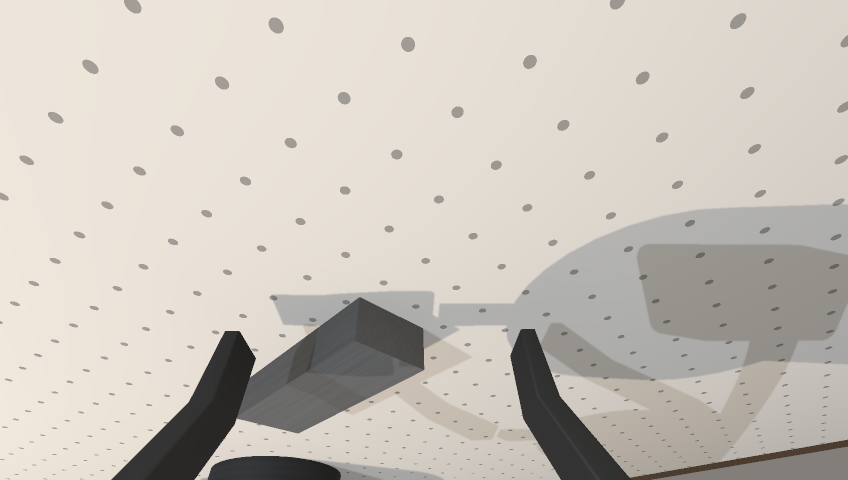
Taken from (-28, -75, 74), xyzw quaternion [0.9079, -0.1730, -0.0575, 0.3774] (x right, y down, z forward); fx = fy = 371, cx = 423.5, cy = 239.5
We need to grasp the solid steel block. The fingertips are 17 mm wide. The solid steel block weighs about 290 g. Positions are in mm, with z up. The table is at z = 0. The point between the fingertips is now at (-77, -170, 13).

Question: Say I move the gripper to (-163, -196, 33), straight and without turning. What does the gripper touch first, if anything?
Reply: Nothing

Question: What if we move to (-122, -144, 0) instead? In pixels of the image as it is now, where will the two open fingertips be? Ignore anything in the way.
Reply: (88, 299) and (353, 299)

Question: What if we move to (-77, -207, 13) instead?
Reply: (314, 391) and (533, 388)
